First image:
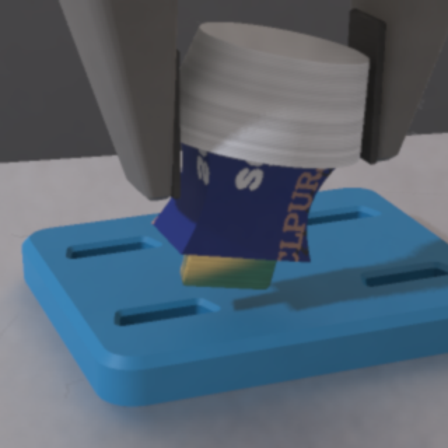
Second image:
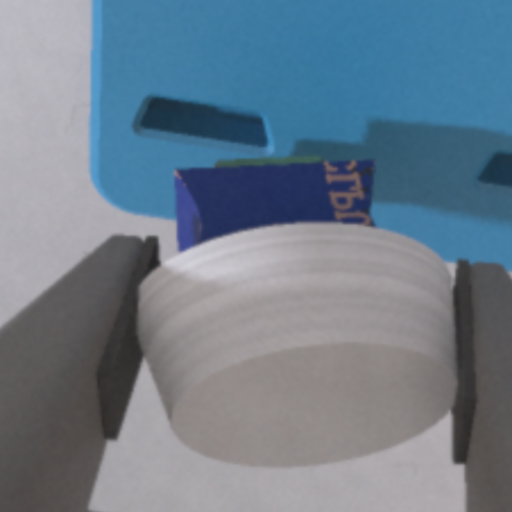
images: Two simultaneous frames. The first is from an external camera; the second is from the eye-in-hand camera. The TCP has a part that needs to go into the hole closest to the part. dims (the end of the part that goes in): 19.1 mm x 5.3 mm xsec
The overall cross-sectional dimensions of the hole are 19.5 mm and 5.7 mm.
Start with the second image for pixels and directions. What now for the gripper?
Swing the part's rear end 14.5° to the left, pivoting on its tip. Twist it 5.0° clockwise, as seen from its rear end. Move the part 10.9 mm to the left and 1.4 mm nearer to the camera. Then slide it straight in.
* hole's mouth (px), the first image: [164, 311]
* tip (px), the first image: [220, 282]
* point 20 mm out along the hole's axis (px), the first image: [161, 213]
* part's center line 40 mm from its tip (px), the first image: [275, 80]
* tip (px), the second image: [268, 171]
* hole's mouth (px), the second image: [204, 124]
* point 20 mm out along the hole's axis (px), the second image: [180, 193]
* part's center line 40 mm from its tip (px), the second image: [310, 365]
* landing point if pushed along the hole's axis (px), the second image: [272, 153]
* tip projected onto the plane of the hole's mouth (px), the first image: [220, 309]
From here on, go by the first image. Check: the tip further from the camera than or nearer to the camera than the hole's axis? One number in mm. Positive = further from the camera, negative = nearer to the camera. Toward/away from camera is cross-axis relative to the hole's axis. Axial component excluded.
0.6
